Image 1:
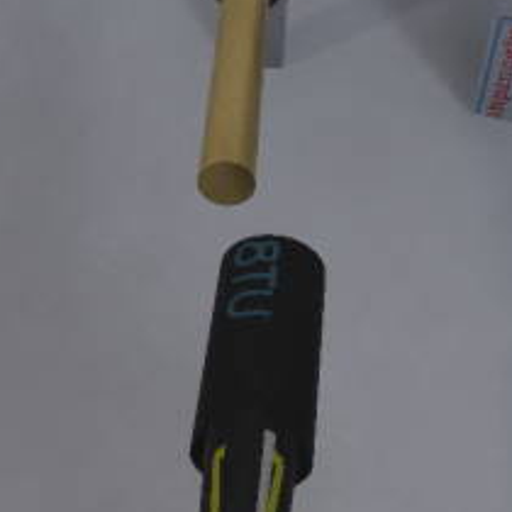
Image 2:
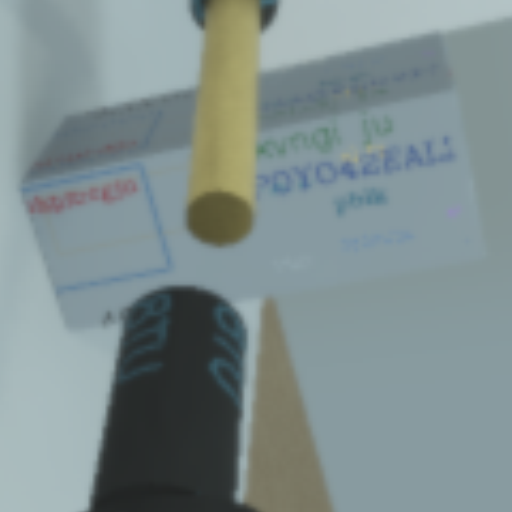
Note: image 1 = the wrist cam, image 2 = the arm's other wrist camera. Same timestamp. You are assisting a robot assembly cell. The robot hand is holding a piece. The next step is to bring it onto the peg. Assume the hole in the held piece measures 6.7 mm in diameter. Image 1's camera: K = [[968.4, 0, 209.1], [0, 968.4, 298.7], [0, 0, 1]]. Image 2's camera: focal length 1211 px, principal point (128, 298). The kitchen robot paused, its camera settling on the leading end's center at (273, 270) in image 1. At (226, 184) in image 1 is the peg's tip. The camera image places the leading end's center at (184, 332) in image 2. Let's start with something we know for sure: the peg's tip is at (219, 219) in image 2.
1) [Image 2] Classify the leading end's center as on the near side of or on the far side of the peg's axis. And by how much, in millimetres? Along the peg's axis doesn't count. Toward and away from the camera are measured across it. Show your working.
Image 2: leading end at (184, 332), peg at (219, 219)
Image 1: leading end at (273, 270), peg at (226, 184)
Let g be the gap along the axis, d the offset away from image 2's camera, and s the offset to the right in image 2
s ≈ -2.2 mm
In image 2 it looks 10.0 mm out along the axis: 0.61 g + 0.8 d + 0.01 s = 10.0
In image 1 it looks 5.7 mm across the axis (right is positive): 0.96 d + 0.27 s = 5.7
Solving: g = 7.8 mm, d = 6.6 mm
Final answer: far side, 6.6 mm

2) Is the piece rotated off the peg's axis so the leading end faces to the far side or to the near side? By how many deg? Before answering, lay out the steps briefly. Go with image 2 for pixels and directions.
If it were straight, the piece would be seen about 43° from end-on
It's seen about 40° from end-on
Its tail end leans 43 - 40 = 3° to the near side, so its leading end points to the far side
Final answer: far side, 3 deg

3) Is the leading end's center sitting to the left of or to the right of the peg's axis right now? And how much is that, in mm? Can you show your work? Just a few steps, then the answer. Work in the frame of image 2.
Leading end at (184, 332), peg at (219, 219)
Gap along the axis ≈ 8.0 mm
Pushed straight on, it lands at (190, 273)
Its miss has a component of 25.0 px left
Scale that way ≈ 11.12 px/mm
Offset = 25.0 / 11.12 = 2.2 mm
Final answer: left, 2.2 mm

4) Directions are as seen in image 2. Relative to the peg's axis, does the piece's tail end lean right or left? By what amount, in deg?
left, 1 deg
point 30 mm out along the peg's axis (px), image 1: (202, 420)
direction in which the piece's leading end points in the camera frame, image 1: [0.13, -0.75, 0.65]
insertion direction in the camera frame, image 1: [0.08, -0.75, 0.66]
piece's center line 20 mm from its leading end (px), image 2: (163, 505)
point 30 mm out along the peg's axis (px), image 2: (202, 480)
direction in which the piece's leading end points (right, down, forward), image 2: [0.12, -0.62, 0.78]
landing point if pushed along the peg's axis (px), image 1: (275, 216)

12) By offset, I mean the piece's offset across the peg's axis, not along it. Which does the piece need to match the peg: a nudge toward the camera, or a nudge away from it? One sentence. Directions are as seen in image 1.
It needs a nudge toward the camera.

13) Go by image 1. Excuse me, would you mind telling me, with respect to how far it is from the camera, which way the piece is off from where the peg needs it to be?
Too far from the camera

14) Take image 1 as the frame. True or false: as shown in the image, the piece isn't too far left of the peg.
True
